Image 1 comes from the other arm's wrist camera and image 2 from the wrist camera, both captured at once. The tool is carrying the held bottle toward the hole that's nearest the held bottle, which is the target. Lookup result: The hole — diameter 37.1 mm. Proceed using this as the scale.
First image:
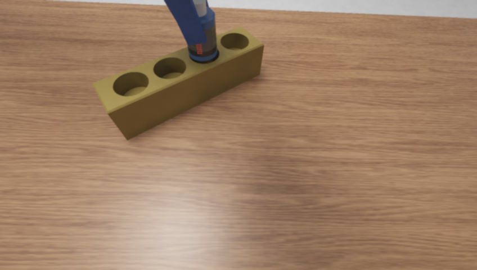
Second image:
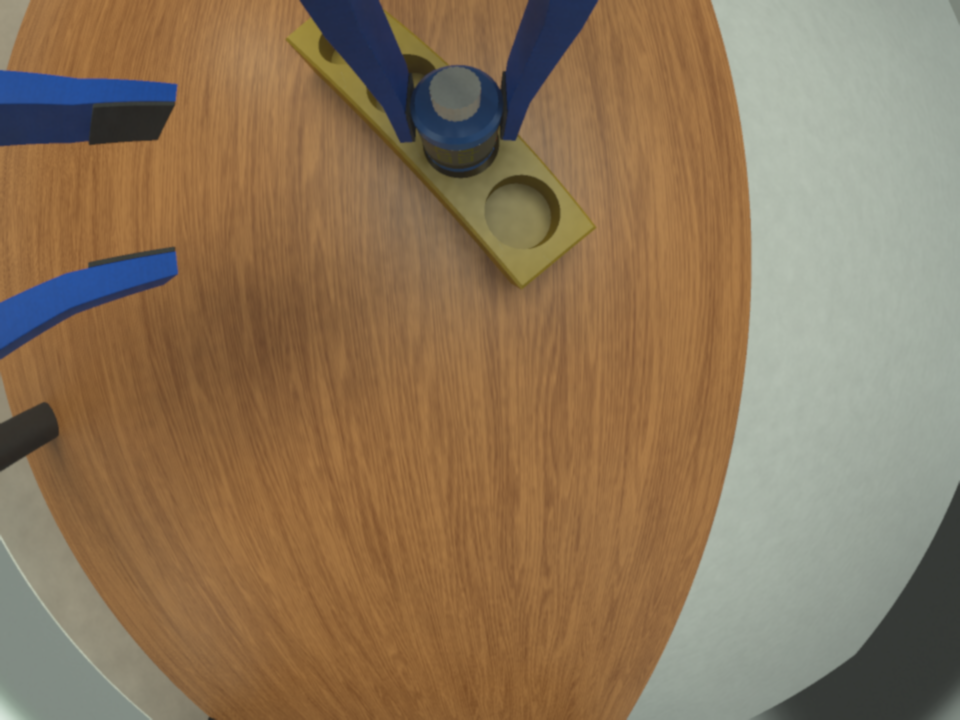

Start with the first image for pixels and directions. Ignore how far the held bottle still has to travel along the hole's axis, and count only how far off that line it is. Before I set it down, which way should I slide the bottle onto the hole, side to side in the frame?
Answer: Right
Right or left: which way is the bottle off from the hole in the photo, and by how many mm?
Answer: Left, 1.3 mm
